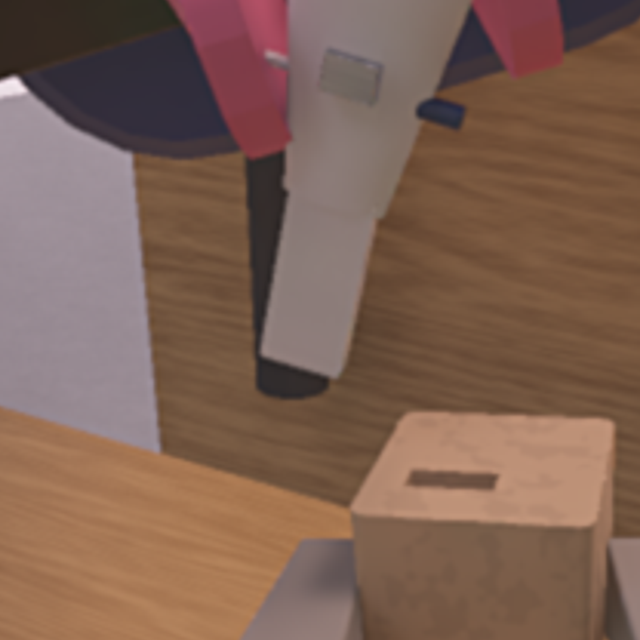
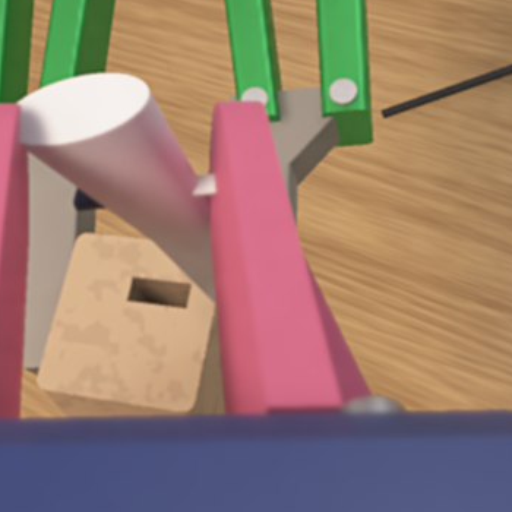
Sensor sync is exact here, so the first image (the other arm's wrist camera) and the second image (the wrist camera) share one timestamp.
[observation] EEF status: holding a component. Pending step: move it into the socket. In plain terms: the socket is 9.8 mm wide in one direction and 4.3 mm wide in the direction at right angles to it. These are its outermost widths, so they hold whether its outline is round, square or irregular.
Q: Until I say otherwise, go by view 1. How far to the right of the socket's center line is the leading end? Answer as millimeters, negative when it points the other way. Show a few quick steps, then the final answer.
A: Leading end at [302, 361], socket at [451, 479]
Gap along the axis ≈ 11.3 mm
Pushed straight in, it lands at [313, 457]
Its miss has a component of 136.7 px left
Scale that way ≈ 9.2 px/mm
Offset = 136.7 / 9.2 = 14.9 mm
Answer: -14.9
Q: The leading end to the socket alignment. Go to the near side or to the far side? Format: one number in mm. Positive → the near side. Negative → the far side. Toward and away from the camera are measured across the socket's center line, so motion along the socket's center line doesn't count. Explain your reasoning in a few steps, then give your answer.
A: View 1: leading end at [302, 361], socket at [451, 479]
View 2: leading end at [249, 298], socket at [159, 292]
Let g be the gap along the axis, d the offset away from view 1's camera, and s the offset to the right in view 1
s ≈ -14.9 mm
In view 1 it looks 13.3 mm out along the axis: 0.9 g + 0.43 d + 0.03 s = 13.3
In view 2 it looks -6.4 mm out along the axis: 0.46 g - 0.83 d + 0.32 s = -6.4
Solving: g = 11.3 mm, d = 8.2 mm
Answer: 8.2
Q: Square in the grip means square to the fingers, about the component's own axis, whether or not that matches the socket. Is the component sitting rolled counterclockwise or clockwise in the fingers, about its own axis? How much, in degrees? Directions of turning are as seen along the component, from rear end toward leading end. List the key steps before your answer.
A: Across its leading end, its midline runs from [266, 350] to [339, 372]
Square in the fingers, that would run from [264, 354] to [340, 368]
So it's rolled about 15° clockwise
Answer: 15° clockwise
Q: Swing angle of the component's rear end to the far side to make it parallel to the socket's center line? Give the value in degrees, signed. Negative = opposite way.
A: 6
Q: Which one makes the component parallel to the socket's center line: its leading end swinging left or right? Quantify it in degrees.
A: 16° right
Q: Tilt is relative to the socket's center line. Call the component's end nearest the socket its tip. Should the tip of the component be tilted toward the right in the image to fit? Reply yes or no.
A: yes
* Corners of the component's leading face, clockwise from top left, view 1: [270, 345], [342, 367], [335, 378], [262, 355]
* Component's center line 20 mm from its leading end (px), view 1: [339, 180]
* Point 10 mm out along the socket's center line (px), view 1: [447, 391]
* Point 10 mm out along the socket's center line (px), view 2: [145, 264]
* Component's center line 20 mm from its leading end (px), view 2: [183, 228]
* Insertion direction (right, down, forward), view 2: [0.23, 0.52, 0.82]
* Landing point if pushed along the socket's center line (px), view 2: [259, 329]
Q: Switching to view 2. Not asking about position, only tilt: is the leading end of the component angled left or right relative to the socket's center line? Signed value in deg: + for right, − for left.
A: 14
